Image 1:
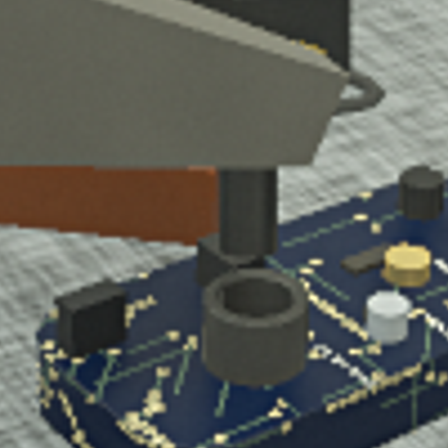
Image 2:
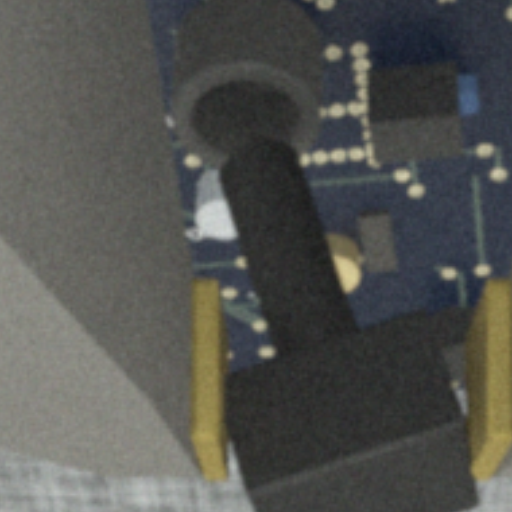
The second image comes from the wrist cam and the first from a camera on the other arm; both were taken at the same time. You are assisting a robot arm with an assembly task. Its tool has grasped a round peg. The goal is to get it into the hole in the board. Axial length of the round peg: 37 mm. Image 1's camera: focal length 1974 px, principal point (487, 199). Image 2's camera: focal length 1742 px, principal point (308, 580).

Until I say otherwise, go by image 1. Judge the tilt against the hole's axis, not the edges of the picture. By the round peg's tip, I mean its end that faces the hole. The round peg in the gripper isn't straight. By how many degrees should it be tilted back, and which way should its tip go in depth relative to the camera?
18°, tip away from the camera
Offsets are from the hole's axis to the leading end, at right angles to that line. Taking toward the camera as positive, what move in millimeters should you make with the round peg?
0.8 mm
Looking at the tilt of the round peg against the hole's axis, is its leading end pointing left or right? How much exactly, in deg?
1° right
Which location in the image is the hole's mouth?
(256, 294)
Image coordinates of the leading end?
(248, 250)
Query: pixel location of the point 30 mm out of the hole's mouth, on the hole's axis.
(263, 107)
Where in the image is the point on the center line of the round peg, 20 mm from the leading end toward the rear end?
(249, 109)
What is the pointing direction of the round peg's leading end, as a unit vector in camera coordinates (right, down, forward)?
[-0.03, 0.98, 0.20]
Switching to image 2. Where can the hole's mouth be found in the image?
(246, 122)
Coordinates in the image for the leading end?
(258, 167)
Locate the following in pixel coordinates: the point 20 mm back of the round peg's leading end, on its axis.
(316, 340)
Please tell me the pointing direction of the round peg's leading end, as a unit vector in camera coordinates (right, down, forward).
[-0.28, -0.89, 0.36]
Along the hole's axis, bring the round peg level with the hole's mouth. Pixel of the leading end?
(259, 116)
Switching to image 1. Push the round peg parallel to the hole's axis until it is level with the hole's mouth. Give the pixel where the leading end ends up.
(246, 291)
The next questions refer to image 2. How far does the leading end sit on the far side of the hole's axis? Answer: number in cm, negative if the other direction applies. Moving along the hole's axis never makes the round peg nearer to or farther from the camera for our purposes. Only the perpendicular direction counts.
-0.09
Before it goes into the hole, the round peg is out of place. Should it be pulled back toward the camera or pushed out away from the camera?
Pushed out
